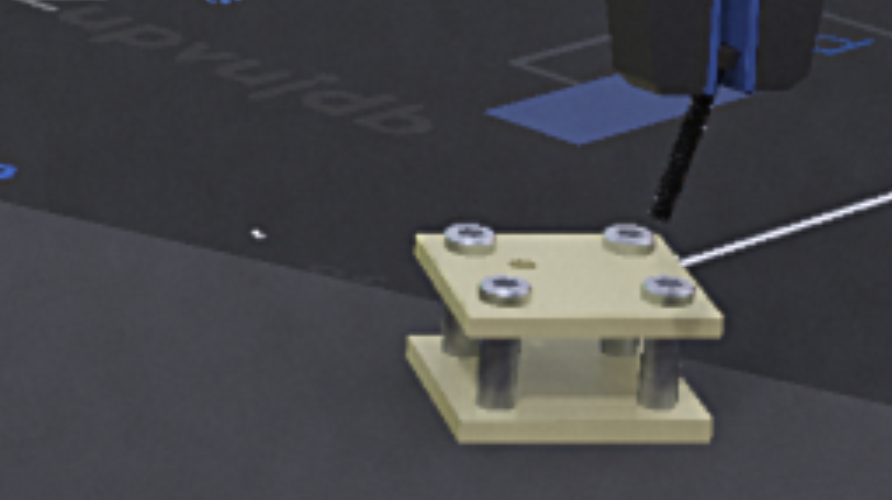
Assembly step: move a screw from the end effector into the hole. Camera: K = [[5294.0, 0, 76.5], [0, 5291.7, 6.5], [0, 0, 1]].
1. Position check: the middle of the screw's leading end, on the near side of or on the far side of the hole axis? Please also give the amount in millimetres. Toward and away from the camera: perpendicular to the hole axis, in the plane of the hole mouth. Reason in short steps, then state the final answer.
Tip at (658,218), hole at (523,264)
Gap along the axis ≈ 16.8 mm
Pushed straight in, it lands at (645,353)
Its miss has a component of 76.1 px to the near side
Scale that way ≈ 2.8 px/mm
Offset = 76.1 / 2.8 = 27.2 mm
So: 27.2 mm to the near side
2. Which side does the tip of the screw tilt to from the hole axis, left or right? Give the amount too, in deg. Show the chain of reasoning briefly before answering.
Tip at (658,218)
20 mm back along its center line: (717,59)
If it were straight, that would be at (674,55)
The difference has a component of 44.1 px right
At about 8.68 px/mm, that's 44.1 / 8.68 = 5.1 mm
Its back end leans asin(5.1 / 20) = 15° that way, so its tip points left
So: 15° left
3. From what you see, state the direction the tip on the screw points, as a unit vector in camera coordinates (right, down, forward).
[-0.33, 0.93, 0.16]
